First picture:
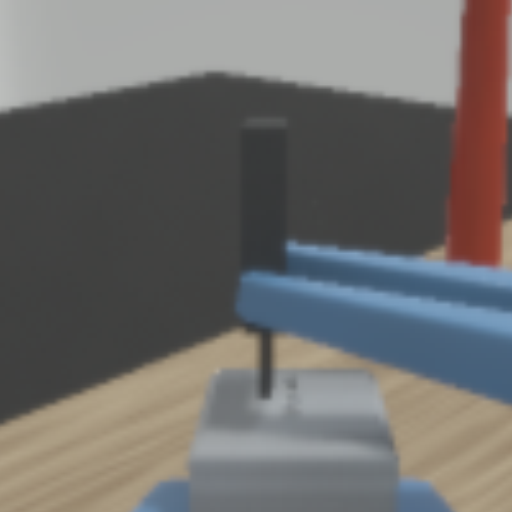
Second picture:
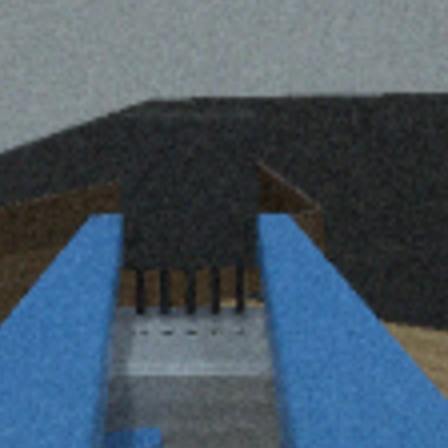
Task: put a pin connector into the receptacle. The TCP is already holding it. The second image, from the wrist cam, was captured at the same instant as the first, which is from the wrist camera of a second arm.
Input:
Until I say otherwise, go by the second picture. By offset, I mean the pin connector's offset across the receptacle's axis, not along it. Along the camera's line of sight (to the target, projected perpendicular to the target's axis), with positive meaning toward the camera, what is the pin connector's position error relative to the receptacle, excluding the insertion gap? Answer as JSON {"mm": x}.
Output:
{"mm": -2.6}
